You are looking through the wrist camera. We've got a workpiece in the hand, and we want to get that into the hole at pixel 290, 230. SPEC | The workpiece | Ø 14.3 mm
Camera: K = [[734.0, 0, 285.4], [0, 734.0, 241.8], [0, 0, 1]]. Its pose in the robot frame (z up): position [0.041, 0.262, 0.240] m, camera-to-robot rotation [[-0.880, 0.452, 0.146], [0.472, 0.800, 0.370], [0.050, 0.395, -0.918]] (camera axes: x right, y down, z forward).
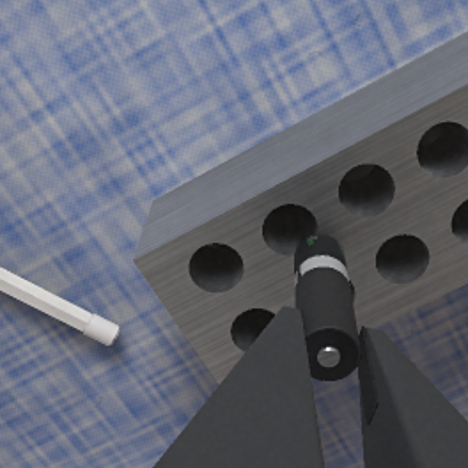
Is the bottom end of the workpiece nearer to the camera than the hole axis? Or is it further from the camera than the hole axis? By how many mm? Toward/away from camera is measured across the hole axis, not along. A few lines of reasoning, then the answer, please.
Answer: Leading end at (319, 257), hole at (290, 230)
Gap along the axis ≈ 2.1 mm
Pushed straight in, it lands at (318, 254)
Its miss has a component of 28.6 px further from the camera
Scale that way ≈ 3.24 px/mm
Offset = 28.6 / 3.24 = 8.8 mm
Answer: 8.8 mm further
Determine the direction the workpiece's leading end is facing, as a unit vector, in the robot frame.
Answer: [-0.06, 0.00, -1.00]
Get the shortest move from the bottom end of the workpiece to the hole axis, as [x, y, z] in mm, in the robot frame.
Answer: [3.7, -10.4, 0.0]
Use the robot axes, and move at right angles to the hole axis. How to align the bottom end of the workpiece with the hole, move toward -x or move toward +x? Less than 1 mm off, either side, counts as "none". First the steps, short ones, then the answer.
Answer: Move to the right ≈ -6.7 mm, along [-0.95, 0.31, 0.00]
Move further from the camera ≈ -8.8 mm, along [0.31, 0.95, 0.00]
x: -6.7 × -0.95 + -8.8 × 0.31 = 3.6 mm
Answer: +x
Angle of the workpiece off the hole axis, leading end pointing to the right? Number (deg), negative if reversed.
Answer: 3
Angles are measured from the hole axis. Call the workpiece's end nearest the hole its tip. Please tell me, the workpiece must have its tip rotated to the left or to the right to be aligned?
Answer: To the left.
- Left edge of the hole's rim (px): (262, 235)
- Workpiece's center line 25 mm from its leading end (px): (323, 300)
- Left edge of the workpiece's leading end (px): (294, 261)
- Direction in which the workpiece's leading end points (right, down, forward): [0.00, -0.42, 0.91]
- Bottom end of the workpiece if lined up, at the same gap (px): (290, 233)
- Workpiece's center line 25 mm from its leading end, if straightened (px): (328, 298)
